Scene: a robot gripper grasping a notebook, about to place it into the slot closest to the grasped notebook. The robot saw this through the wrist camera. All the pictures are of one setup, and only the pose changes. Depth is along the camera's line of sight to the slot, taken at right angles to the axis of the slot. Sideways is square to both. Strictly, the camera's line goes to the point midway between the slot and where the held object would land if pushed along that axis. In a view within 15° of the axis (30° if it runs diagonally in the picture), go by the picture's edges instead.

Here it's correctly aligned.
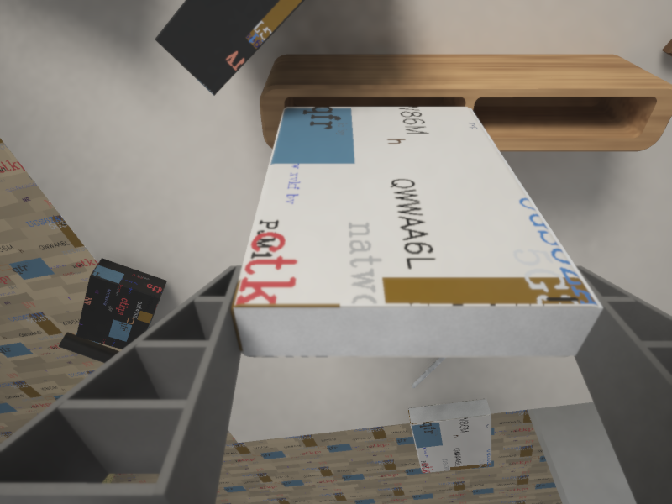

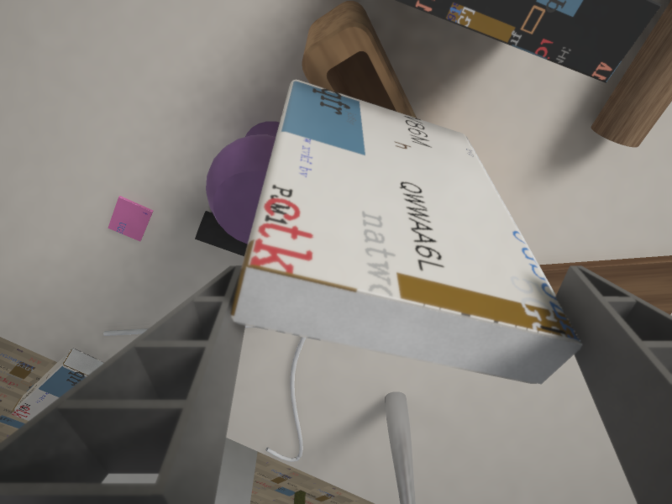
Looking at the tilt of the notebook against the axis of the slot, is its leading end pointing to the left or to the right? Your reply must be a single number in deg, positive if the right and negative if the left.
0.0
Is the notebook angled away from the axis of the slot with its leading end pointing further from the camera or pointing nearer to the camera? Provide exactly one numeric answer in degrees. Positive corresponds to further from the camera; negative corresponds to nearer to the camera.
0.0
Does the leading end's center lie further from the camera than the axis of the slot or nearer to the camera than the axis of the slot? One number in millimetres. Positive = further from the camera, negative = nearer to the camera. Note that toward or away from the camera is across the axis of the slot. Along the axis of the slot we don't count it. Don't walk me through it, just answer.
-11.5

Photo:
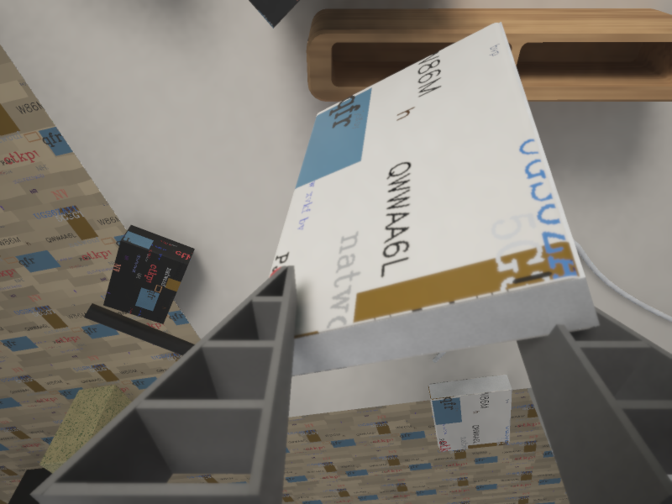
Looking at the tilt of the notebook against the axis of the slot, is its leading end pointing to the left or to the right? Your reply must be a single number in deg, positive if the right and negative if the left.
11.0
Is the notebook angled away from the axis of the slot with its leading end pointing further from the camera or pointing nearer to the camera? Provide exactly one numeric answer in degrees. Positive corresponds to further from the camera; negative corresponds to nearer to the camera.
-4.5

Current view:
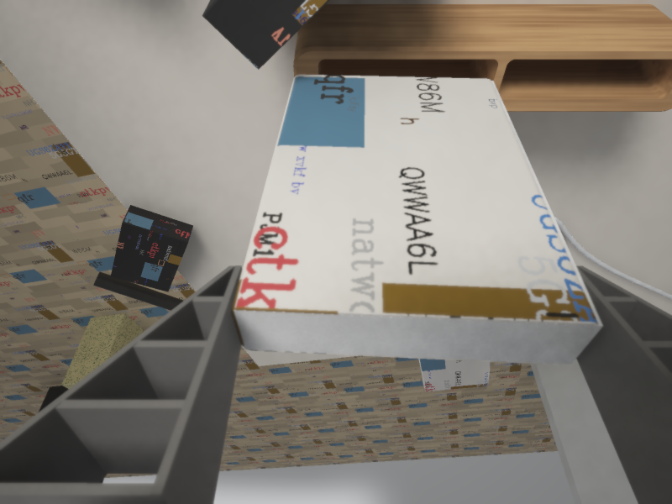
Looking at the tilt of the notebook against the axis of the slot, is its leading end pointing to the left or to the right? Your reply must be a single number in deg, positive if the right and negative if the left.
2.0
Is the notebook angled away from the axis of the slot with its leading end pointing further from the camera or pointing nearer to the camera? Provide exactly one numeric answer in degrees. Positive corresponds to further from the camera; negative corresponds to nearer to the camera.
3.4
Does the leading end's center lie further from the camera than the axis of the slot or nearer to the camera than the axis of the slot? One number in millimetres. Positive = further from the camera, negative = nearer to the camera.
-8.0

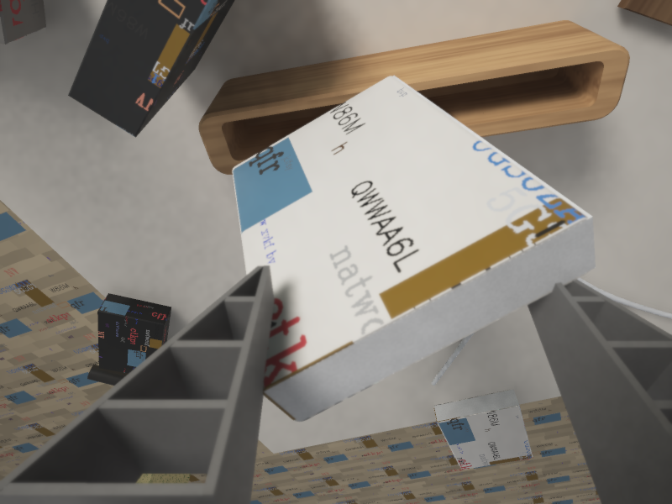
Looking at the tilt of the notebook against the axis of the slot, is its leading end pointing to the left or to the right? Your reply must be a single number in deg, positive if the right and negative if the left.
-14.2
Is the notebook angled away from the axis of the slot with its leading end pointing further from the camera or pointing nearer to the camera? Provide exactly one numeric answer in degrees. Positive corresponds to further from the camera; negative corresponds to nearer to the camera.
4.4

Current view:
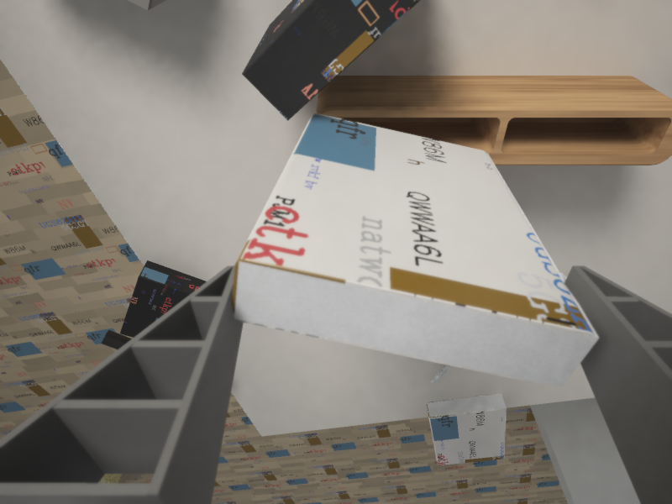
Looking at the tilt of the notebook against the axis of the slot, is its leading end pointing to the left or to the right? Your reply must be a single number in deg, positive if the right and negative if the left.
2.5
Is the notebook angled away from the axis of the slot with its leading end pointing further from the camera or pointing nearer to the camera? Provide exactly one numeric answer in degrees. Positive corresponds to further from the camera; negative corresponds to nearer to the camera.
7.8
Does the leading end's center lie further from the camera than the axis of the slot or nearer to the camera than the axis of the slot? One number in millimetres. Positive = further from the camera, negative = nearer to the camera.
-10.2

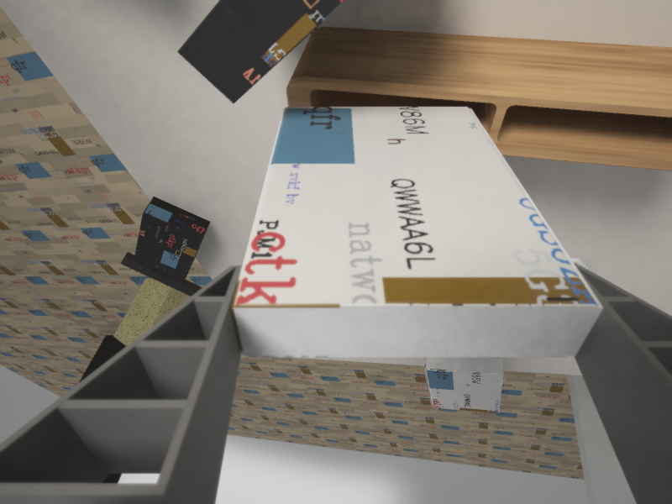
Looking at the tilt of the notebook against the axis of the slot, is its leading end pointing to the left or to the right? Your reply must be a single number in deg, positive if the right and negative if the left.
-9.1
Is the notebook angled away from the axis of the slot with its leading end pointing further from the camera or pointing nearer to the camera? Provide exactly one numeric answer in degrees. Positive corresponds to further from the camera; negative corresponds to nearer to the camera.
12.9
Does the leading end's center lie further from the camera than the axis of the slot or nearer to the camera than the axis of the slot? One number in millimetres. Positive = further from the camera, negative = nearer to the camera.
1.1

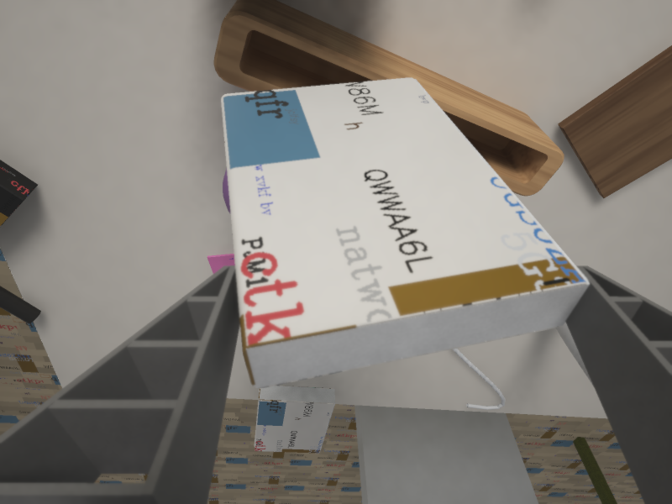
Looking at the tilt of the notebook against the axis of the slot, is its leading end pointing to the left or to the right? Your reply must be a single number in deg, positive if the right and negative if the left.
-10.6
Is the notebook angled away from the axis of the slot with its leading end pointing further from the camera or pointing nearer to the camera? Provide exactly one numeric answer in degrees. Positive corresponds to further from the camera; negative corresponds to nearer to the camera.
-5.3
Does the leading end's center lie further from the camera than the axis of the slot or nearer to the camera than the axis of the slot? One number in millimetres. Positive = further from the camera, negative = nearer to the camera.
-1.0
